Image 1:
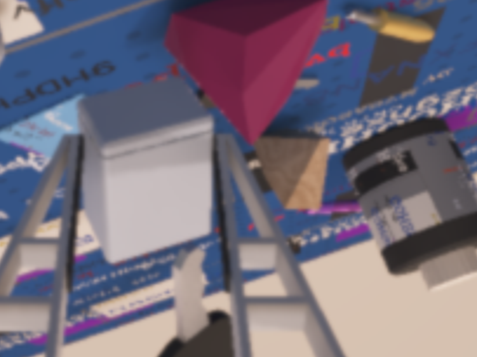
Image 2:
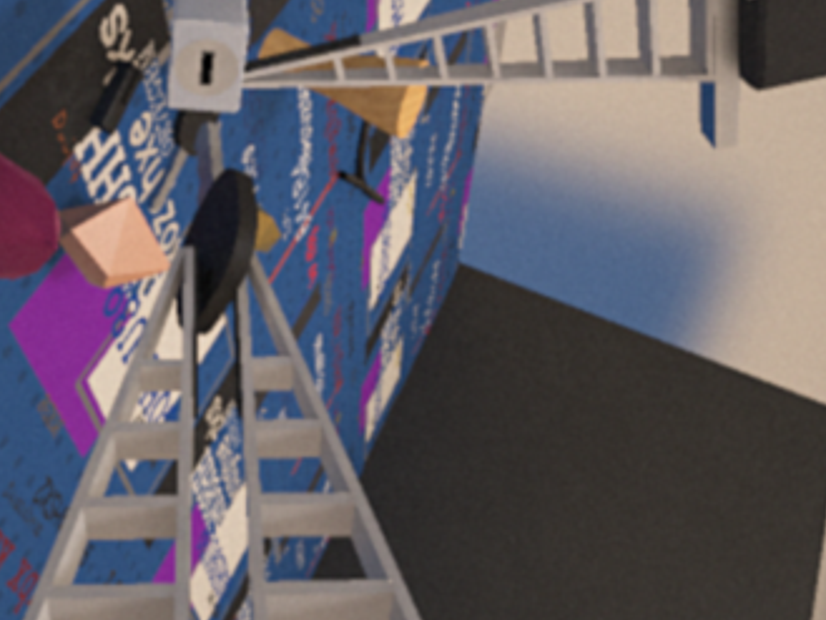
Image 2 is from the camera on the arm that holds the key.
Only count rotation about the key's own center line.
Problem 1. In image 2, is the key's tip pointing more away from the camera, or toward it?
Away
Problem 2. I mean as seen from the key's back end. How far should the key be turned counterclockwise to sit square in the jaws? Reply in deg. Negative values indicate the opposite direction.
25.1
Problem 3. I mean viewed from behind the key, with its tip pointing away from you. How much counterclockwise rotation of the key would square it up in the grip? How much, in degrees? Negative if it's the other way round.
25.1
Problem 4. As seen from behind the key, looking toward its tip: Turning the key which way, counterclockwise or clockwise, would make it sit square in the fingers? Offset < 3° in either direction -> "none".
Counterclockwise
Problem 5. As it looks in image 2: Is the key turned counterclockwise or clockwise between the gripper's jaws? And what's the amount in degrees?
Clockwise, 25.1°
